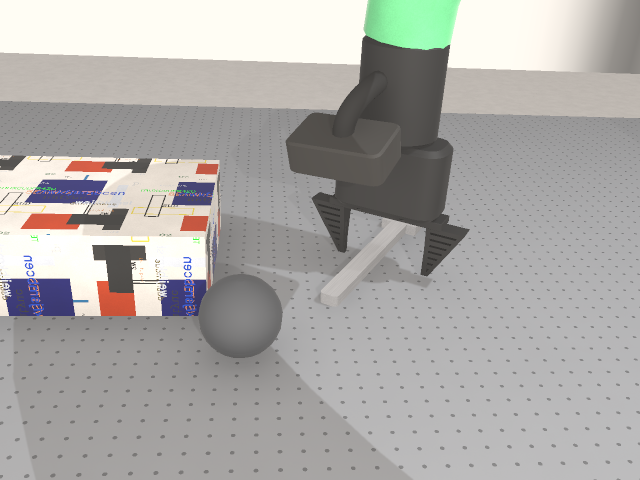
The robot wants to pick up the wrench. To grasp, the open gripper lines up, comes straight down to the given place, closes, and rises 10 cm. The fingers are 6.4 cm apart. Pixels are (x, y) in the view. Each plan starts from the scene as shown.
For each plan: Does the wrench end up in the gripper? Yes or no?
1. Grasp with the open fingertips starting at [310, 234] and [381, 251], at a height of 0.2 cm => No
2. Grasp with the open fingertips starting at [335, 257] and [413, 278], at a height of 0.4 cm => Yes
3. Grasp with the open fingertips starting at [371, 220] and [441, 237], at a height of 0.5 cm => Yes
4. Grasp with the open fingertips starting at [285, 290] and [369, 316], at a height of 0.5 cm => No
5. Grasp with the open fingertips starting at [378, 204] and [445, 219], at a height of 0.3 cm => No
